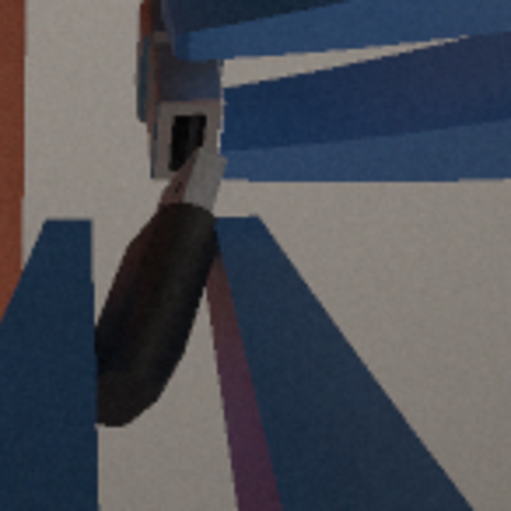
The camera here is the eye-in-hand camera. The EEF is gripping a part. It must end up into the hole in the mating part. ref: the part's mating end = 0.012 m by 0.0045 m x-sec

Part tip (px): x=195, y=174
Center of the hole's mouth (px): x=187, y=143
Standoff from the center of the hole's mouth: 9.8 mm
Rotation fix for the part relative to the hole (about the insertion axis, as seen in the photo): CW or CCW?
CCW
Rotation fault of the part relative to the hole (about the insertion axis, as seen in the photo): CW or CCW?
CW
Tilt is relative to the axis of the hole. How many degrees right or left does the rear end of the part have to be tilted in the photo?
18° right.
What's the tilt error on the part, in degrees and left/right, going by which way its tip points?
18° right
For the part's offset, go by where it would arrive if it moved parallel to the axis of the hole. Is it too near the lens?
Yes
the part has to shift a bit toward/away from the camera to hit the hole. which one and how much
away, 3.8 mm
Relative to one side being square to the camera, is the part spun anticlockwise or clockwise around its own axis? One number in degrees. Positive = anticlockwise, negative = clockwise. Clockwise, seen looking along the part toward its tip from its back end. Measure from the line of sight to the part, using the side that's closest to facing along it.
-14
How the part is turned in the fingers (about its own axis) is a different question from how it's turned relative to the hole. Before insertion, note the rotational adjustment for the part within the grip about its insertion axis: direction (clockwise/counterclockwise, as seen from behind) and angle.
Counterclockwise, 21°
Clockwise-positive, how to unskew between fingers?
-21°
